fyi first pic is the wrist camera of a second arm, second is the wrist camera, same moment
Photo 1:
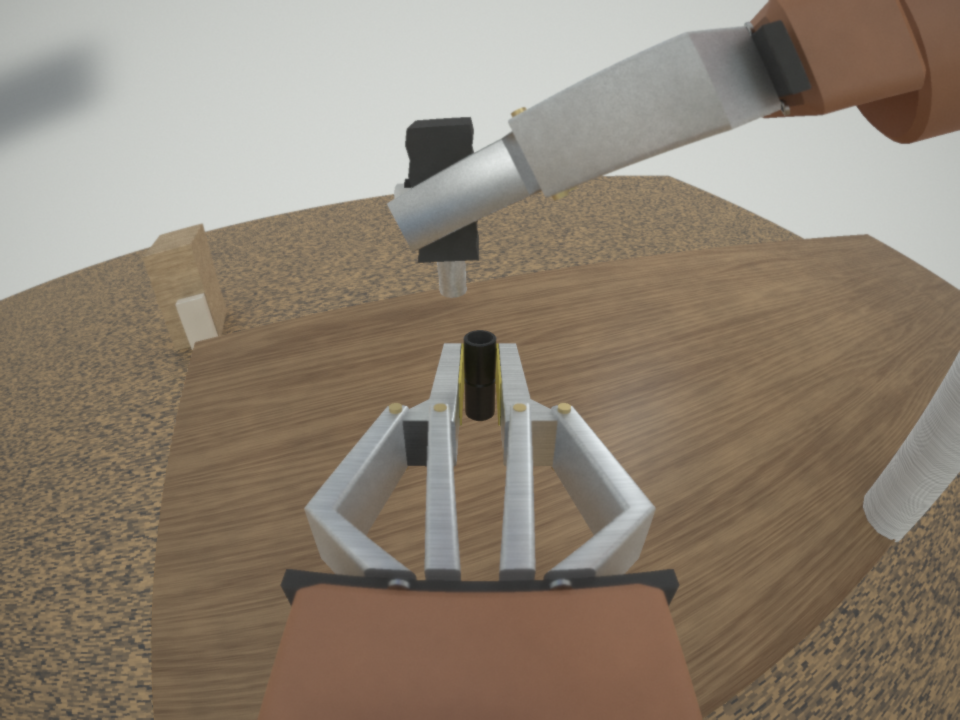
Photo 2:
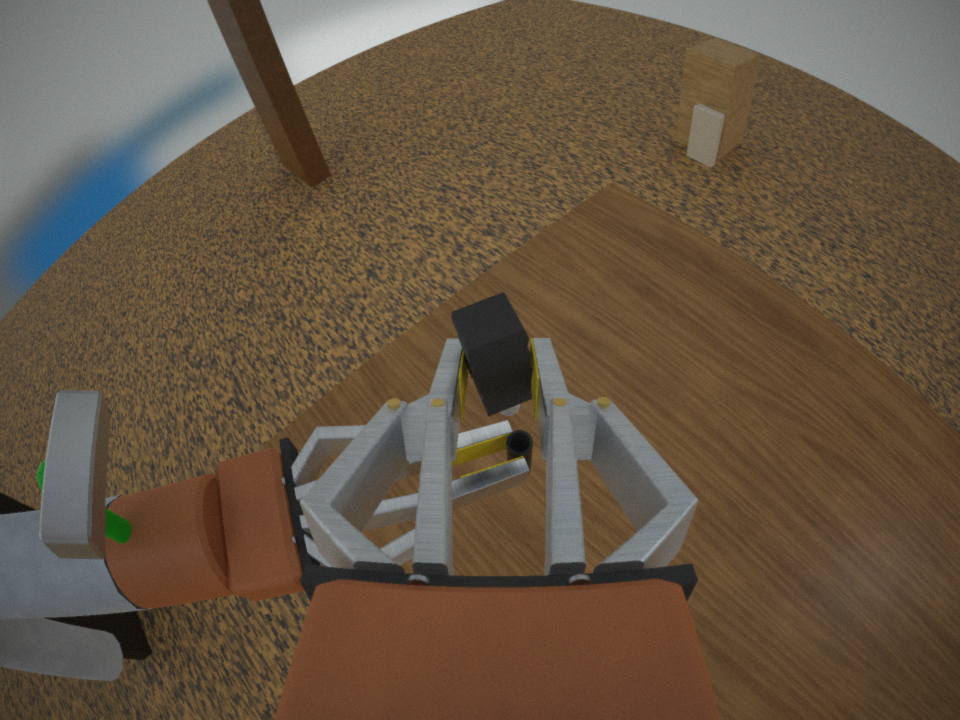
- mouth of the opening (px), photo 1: [480, 337]
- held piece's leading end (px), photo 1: [453, 291]
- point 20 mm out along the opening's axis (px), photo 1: [480, 296]
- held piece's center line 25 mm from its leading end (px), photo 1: [449, 236]
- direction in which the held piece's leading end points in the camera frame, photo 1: [0.04, 0.79, 0.61]
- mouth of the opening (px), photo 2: [519, 441]
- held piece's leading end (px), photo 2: [508, 406]
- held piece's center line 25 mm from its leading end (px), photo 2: [502, 381]
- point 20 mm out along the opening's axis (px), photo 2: [519, 426]
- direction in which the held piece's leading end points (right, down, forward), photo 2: [0.17, 0.55, 0.82]
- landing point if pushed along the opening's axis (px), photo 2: [509, 425]
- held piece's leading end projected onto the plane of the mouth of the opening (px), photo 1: [454, 339]
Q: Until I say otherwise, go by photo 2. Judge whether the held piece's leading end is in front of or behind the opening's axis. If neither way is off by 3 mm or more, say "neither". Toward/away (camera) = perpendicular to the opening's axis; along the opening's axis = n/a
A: behind
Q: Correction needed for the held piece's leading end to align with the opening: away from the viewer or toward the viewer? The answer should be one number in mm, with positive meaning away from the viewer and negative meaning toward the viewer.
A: -9.8
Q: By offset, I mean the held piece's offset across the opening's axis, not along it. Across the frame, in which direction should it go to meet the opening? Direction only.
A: right
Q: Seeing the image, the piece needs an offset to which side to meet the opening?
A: The right
